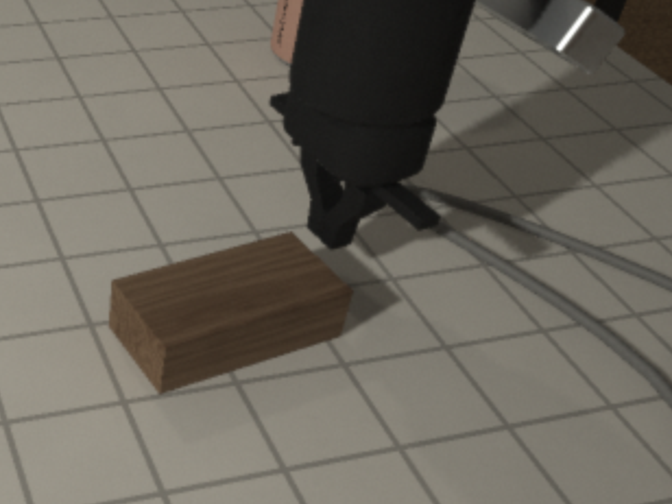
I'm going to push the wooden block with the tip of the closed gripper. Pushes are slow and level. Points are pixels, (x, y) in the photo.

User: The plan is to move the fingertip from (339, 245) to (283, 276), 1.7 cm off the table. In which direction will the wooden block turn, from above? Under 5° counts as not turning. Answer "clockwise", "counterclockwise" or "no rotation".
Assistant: no rotation
